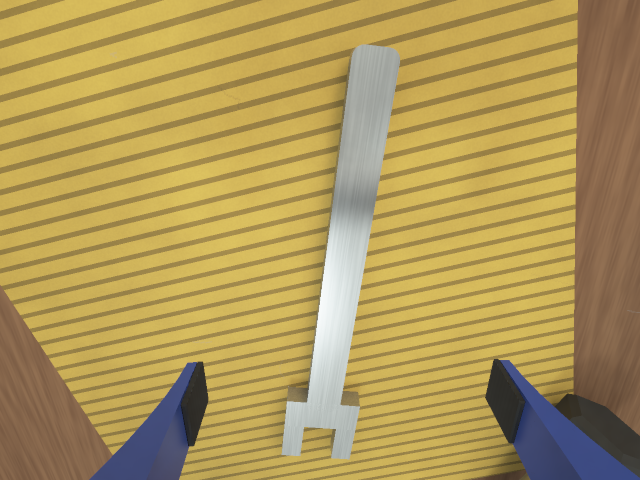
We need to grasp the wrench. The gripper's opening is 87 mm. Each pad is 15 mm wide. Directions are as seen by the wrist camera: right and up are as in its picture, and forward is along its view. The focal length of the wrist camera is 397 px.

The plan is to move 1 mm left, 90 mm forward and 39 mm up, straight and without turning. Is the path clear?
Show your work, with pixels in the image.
Path of the gripper's tip: (348, 379) to (333, 246)
Height above the table: 67 mm to -31 mm
After 67 mm, a finger hits the table at (435, 260).
Answer: No.

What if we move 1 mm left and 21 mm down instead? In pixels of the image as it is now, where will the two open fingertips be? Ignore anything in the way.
(203, 447) and (486, 444)

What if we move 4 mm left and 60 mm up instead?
(194, 183) and (477, 183)
